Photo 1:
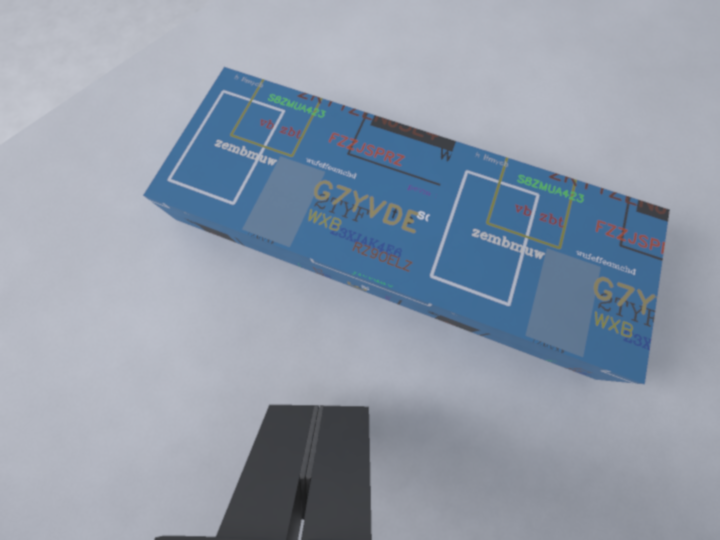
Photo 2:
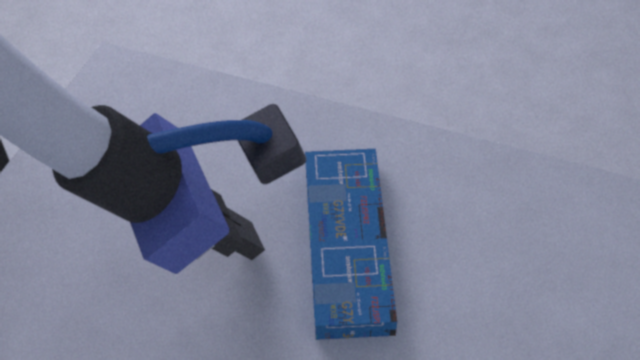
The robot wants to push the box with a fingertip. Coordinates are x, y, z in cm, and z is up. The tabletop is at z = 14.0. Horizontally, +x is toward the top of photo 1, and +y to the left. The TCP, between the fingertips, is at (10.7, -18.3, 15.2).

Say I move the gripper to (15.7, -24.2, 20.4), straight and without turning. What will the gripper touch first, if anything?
Nothing

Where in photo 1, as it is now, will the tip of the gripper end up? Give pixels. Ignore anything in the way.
(587, 197)

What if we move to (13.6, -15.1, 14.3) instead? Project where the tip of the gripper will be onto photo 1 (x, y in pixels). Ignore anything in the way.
(237, 329)

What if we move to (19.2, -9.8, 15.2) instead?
(107, 181)
